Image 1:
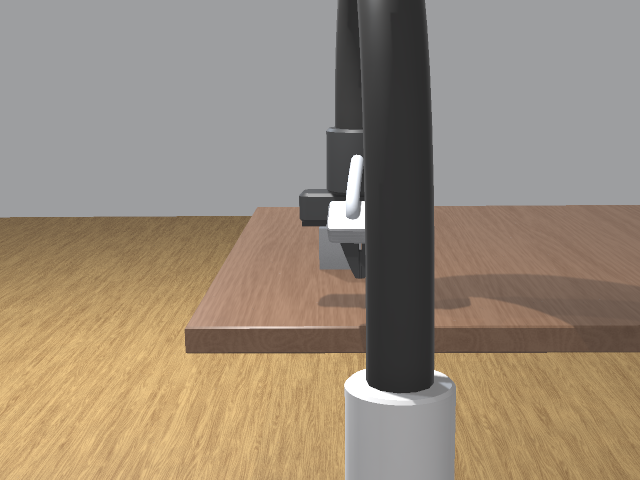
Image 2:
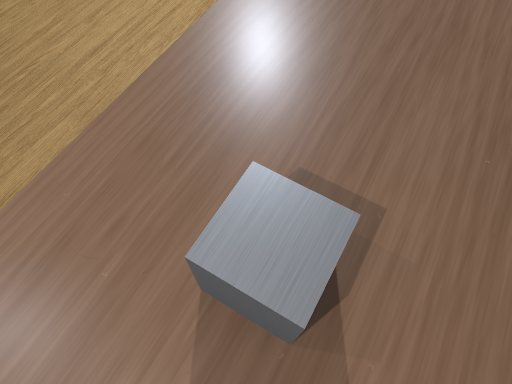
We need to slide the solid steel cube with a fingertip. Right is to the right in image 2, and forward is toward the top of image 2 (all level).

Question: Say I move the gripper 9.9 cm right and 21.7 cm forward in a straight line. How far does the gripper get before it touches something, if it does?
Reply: About 20.4 cm
